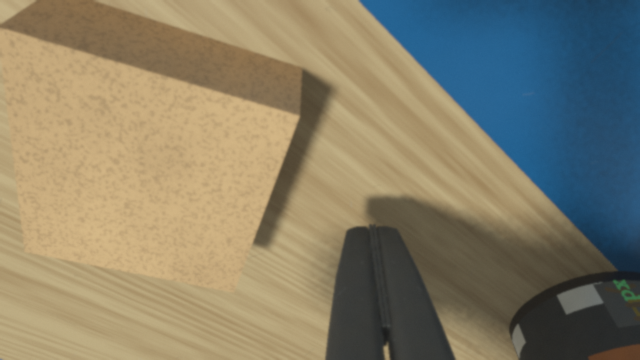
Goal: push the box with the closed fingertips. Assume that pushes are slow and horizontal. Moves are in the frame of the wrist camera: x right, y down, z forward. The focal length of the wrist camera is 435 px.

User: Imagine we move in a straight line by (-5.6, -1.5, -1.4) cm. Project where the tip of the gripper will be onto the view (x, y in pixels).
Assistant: (189, 189)

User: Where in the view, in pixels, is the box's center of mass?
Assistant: (158, 163)

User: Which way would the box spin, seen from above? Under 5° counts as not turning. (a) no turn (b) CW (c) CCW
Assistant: a
